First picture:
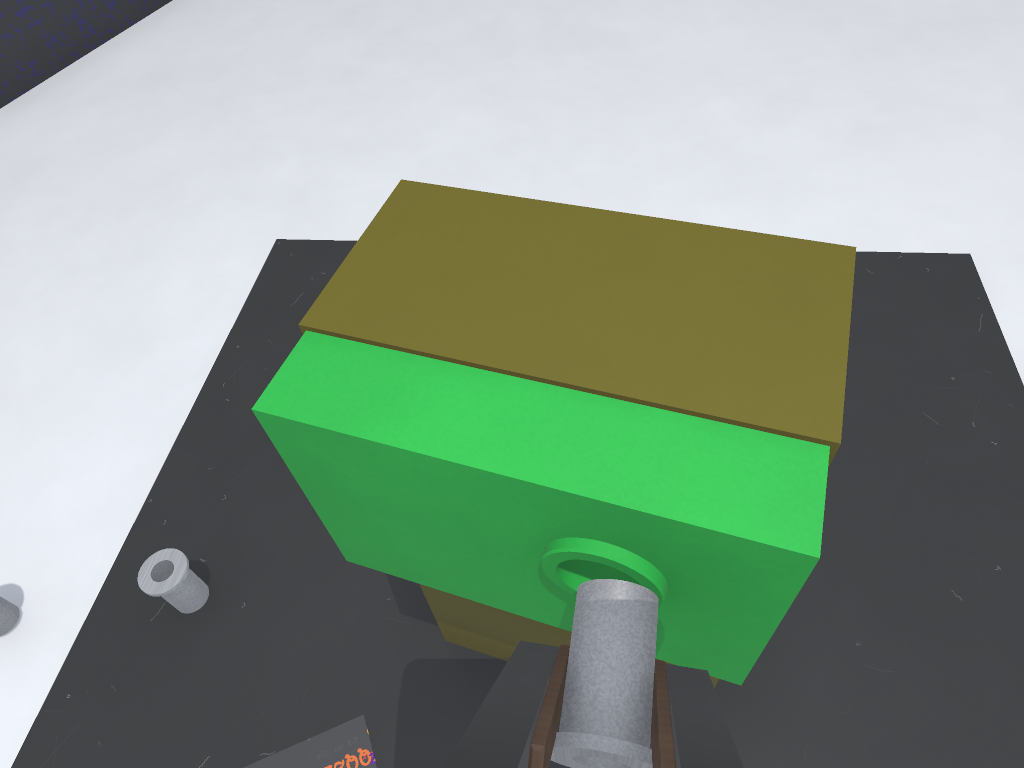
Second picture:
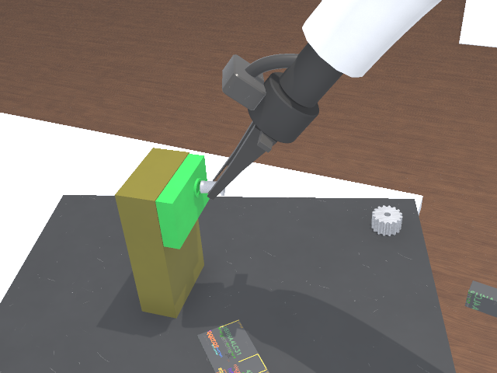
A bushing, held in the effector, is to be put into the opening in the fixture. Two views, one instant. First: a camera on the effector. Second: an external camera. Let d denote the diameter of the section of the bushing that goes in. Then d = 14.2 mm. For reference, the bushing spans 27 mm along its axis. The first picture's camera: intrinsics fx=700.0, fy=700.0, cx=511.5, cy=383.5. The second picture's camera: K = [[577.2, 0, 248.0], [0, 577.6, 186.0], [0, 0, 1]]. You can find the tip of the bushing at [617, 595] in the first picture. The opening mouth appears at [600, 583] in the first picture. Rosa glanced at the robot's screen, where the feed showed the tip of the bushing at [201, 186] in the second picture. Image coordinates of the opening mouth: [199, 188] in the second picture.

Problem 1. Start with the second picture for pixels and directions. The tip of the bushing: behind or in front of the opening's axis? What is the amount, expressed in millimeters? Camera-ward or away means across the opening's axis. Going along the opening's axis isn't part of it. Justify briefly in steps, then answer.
The second picture: tip at [201, 186], opening at [199, 188]
The first picture: tip at [617, 595], opening at [600, 583]
Let g be the gap along the axis, d the offset away from the second picture's camera, and s the offset downward in the second picture
s ≈ -1.9 mm
In the second picture it looks 2.1 mm out along the axis: 0.94 g + 0.35 d = 2.1
In the first picture it looks 3.4 mm across the axis (right is positive): 0.84 d - 0.54 s = 3.4
Solving: g = 1.2 mm, d = 2.8 mm
Answer: Behind, 2.8 mm
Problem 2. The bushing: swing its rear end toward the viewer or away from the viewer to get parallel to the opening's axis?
Toward
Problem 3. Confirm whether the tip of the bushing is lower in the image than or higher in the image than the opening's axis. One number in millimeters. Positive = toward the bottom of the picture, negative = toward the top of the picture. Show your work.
Tip at [201, 186], opening at [199, 188]
Gap along the axis ≈ 1.2 mm
Pushed straight in, it lands at [200, 186]
Its miss has a component of 1.6 px toward the top of the picture
Scale that way ≈ 0.87 px/mm
Offset = 1.6 / 0.87 = 1.8 mm
Answer: -1.8
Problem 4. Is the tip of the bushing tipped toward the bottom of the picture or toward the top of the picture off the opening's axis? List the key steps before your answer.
Tip at [201, 186]
10 mm back along its center line: [209, 187]
If it were straight, that would be at [209, 187]
The difference has a component of 0.8 px toward the top of the picture
At about 0.87 px/mm, that's 0.8 / 0.87 = 0.9 mm
Its rear end leans asin(0.9 / 10) = 5° that way, so its tip points toward the bottom of the picture
Answer: Down
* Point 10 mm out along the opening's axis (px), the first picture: [585, 637]
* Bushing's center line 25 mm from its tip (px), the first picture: [602, 751]
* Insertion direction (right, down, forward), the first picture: [0.33, -0.76, 0.57]
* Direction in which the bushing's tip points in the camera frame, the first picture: [0.18, -0.79, 0.59]
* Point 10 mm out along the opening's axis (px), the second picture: [207, 189]
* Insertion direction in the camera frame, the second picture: [-0.95, -0.13, 0.27]
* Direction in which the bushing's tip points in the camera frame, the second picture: [-0.99, -0.05, 0.14]
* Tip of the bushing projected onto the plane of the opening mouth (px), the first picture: [619, 589]
